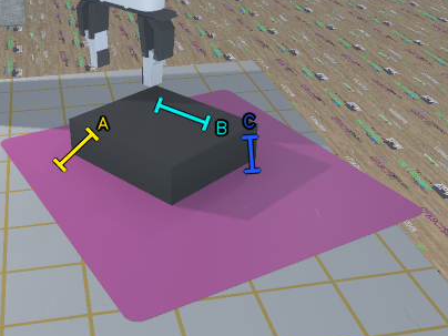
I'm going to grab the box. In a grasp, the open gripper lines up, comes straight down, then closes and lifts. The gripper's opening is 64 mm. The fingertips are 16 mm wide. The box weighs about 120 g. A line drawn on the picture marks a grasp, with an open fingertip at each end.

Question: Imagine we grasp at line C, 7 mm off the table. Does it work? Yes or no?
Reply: No
